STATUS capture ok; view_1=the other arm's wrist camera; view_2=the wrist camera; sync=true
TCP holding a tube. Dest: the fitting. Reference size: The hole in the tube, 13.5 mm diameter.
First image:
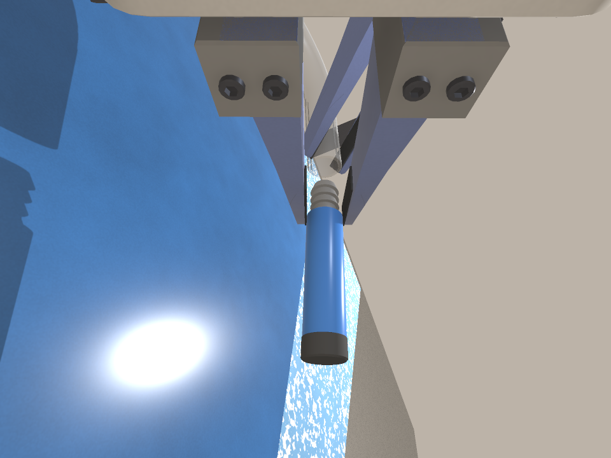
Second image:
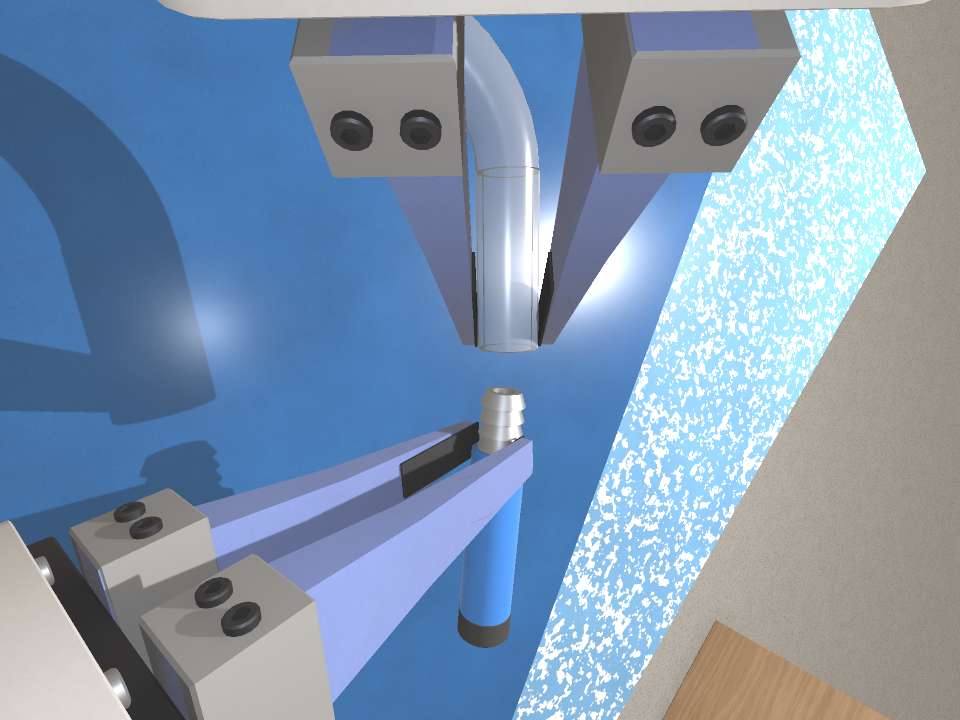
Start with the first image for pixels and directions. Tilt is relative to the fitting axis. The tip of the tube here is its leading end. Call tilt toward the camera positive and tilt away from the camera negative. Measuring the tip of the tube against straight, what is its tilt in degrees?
-3.4°
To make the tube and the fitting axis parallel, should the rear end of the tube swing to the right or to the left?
Right
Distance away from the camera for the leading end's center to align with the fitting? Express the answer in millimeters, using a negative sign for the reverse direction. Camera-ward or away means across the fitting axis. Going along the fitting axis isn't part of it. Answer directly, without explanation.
0.1
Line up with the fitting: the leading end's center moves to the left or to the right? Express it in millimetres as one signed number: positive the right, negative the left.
0.0
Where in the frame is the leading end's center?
(324, 167)
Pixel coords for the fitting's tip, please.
(324, 186)
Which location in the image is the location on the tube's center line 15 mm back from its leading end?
(322, 144)
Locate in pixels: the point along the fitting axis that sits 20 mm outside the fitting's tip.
(324, 156)
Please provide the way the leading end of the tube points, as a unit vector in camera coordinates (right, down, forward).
[0.03, 0.87, -0.49]
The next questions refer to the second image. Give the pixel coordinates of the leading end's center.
(507, 347)
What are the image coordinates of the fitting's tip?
(504, 390)
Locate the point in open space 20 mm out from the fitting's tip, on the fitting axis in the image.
(510, 321)
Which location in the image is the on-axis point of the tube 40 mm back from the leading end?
(507, 199)
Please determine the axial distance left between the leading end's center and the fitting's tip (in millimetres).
12.5 mm
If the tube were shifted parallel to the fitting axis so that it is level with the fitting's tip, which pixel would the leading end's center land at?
(504, 391)
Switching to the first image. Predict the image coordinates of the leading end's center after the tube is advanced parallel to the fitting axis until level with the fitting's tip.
(324, 186)
